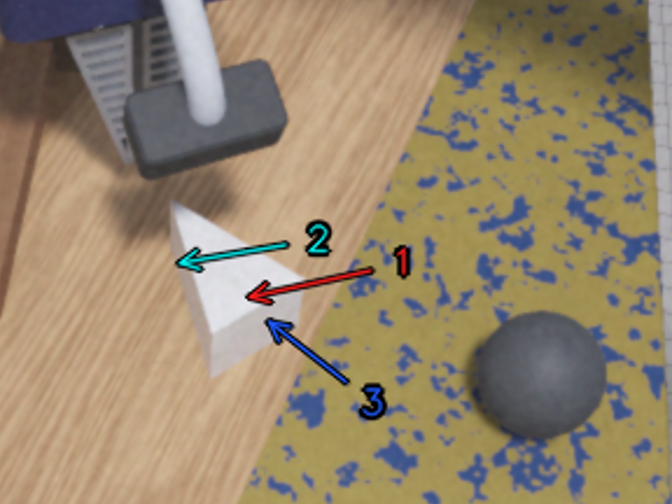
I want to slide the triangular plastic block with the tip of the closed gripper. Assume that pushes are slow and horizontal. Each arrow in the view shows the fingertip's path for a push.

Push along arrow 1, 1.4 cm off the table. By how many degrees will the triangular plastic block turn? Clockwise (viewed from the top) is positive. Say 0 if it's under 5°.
32
